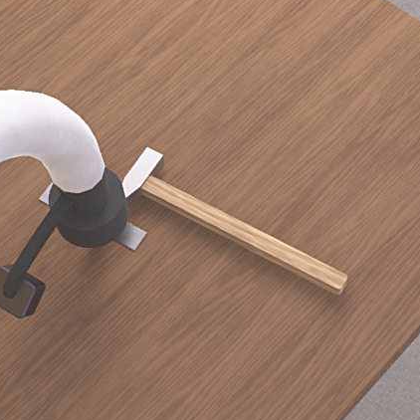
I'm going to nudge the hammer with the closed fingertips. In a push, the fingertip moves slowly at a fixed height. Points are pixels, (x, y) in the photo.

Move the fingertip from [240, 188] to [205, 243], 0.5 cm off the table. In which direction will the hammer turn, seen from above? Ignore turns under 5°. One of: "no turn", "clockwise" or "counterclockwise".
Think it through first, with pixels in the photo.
In the photo, it goes mostly down.
The center of mass is at [156, 187].
The push's line passes right of the center of mass.
Pushing down, right of the center of mass, turns it clockwise.
Answer: clockwise
